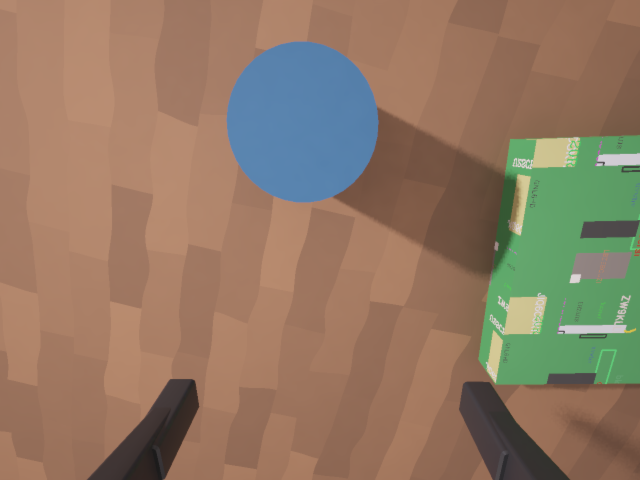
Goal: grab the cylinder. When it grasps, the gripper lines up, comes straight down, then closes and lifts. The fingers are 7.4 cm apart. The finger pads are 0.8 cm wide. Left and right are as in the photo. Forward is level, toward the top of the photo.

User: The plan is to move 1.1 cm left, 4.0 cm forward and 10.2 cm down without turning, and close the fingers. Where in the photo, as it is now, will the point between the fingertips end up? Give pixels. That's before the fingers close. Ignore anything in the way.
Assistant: [308, 193]

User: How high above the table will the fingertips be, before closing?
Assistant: 3.1 cm

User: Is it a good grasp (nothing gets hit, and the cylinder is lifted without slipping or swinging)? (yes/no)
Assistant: no

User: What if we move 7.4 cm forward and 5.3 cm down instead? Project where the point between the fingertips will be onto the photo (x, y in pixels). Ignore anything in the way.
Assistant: [329, 122]

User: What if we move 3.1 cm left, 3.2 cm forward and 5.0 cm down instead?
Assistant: [250, 234]
